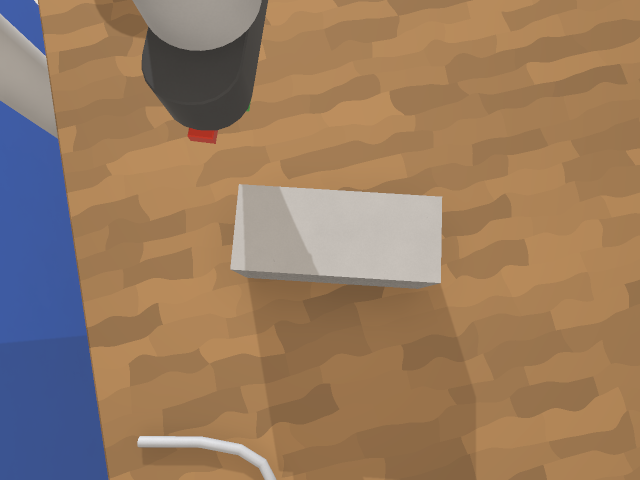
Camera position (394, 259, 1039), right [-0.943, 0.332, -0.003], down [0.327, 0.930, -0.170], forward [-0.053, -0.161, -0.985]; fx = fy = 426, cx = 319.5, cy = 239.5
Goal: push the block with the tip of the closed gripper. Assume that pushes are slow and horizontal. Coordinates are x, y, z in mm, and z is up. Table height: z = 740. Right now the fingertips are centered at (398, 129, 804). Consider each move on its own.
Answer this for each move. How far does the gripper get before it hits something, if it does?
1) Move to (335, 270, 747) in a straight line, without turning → About 60 mm
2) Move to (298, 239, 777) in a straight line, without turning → About 95 mm
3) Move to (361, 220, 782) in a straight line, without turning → About 59 mm
